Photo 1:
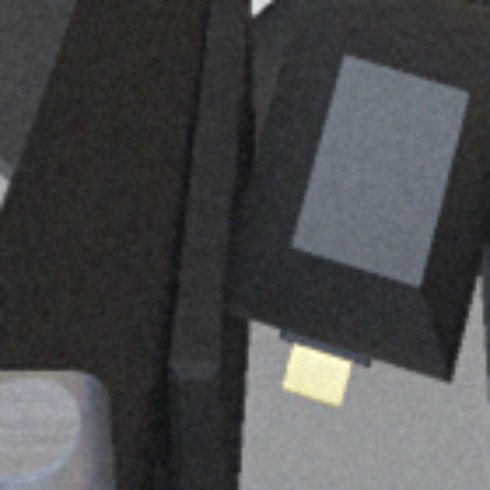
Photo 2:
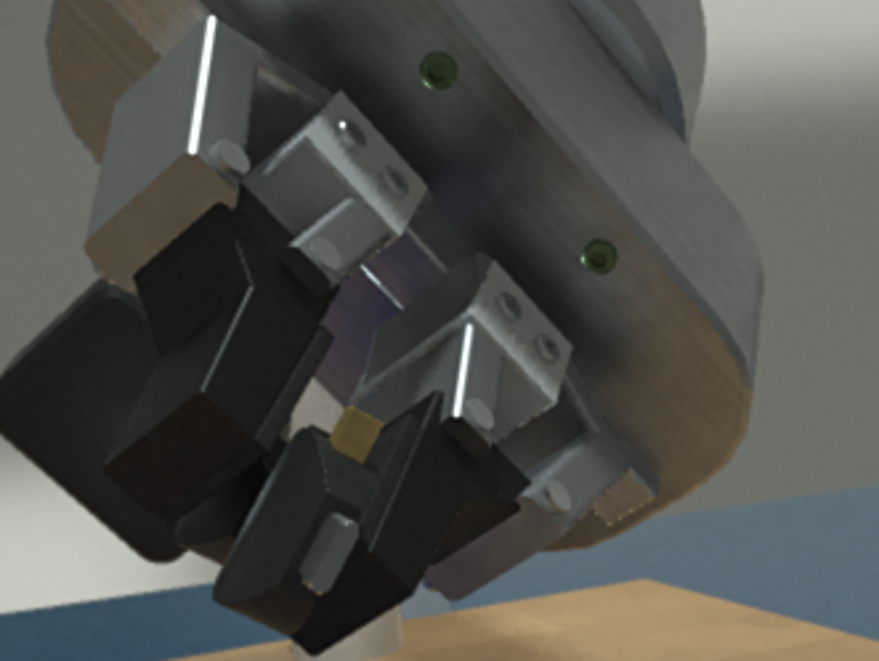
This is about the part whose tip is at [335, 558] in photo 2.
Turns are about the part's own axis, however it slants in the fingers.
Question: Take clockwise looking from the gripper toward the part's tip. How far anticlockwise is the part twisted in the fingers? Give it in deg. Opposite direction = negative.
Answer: -16
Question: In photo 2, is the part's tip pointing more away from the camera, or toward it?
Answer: Toward
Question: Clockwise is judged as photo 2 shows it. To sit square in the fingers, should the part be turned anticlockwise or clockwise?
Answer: Clockwise
